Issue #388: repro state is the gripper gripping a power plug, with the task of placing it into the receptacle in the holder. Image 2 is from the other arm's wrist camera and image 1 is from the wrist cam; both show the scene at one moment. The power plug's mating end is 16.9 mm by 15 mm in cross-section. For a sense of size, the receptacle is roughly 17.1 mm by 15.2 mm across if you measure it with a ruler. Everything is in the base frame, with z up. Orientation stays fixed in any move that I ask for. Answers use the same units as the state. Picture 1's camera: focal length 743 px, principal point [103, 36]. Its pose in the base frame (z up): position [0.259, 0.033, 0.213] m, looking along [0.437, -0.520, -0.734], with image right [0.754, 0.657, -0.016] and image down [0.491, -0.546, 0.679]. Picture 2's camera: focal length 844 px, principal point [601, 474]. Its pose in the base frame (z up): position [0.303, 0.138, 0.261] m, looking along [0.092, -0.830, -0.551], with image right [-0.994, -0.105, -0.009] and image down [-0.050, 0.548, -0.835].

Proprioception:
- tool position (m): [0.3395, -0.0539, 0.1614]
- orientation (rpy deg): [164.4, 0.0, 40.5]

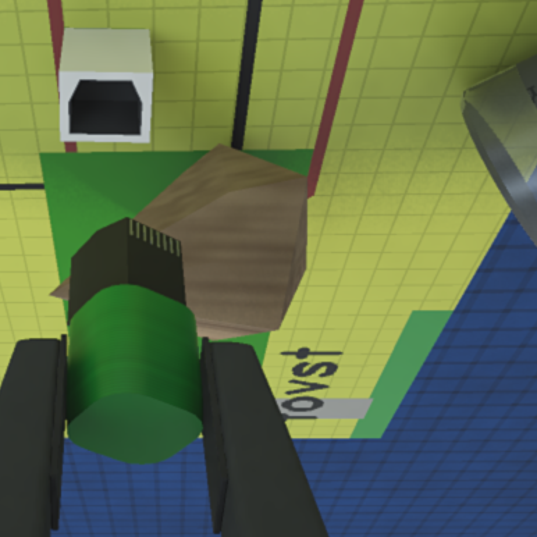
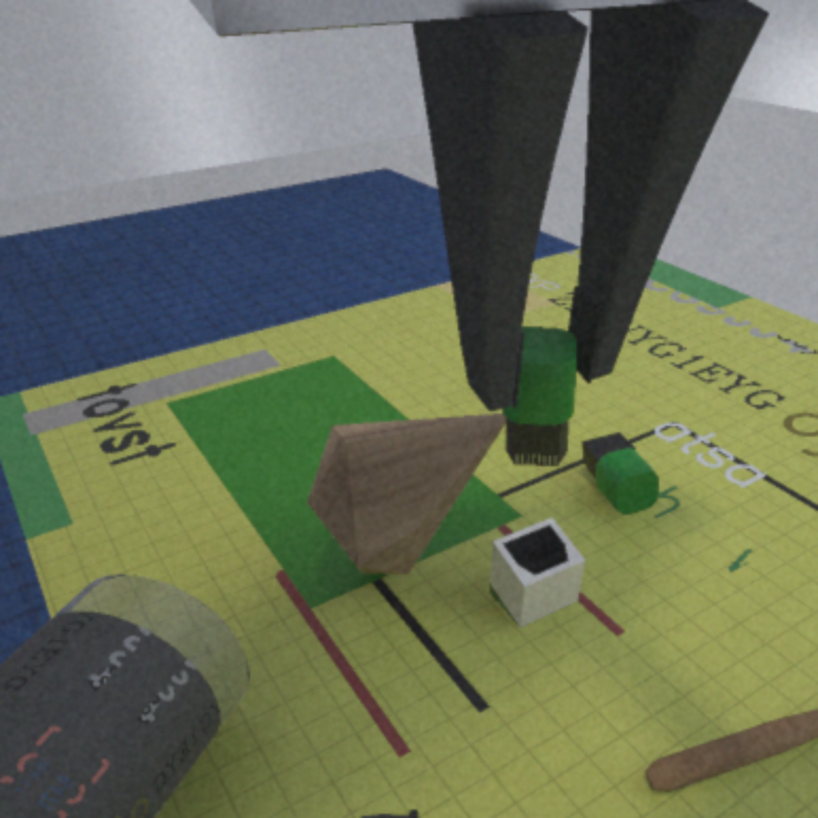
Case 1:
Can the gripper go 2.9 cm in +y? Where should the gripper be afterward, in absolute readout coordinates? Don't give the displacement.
[0.3395, -0.0249, 0.1614]
